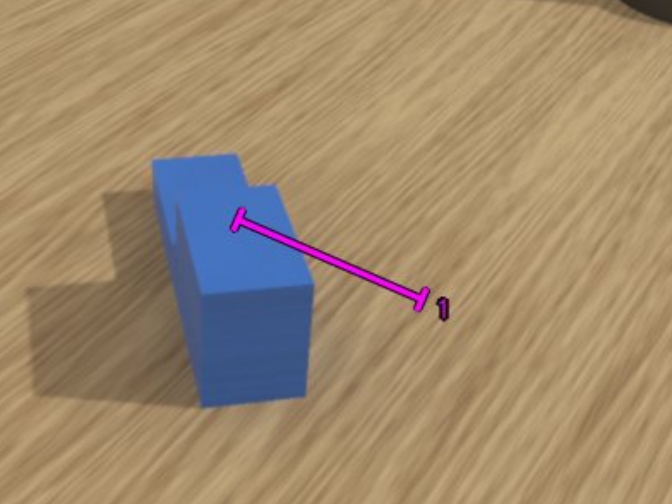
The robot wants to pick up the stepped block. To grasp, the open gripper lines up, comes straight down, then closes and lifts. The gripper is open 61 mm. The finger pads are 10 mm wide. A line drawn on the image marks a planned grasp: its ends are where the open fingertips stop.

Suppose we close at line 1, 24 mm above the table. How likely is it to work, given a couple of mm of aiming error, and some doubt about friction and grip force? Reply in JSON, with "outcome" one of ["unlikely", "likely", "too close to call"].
{"outcome": "unlikely"}
